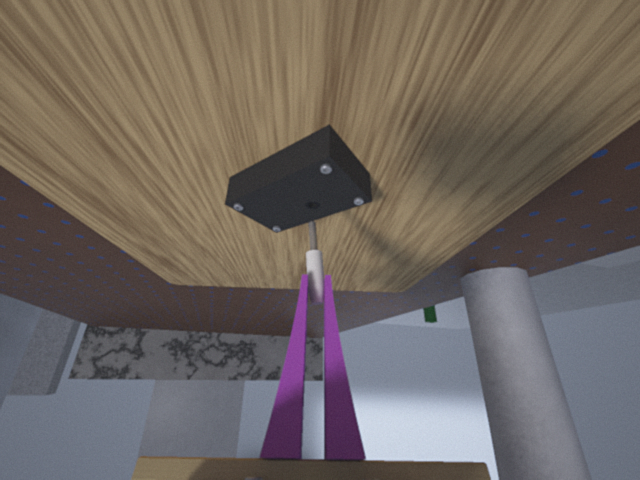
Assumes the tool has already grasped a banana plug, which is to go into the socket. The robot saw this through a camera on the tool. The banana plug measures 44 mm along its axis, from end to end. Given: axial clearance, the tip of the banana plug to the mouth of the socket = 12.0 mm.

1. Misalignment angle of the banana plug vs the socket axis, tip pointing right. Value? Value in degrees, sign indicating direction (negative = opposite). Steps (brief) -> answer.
Tip at [312, 222]
30 mm back along its center line: [315, 275]
If it were straight, that would be at [310, 275]
The difference has a component of 5.0 px right
At about 2.03 px/mm, that's 5.0 / 2.03 = 2.5 mm
Its rear end leans asin(2.5 / 30) = 5° that way, so its tip points left
So: -5
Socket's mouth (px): [312, 205]
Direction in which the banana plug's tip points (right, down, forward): [-0.07, -0.90, 0.42]
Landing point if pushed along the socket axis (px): [312, 203]
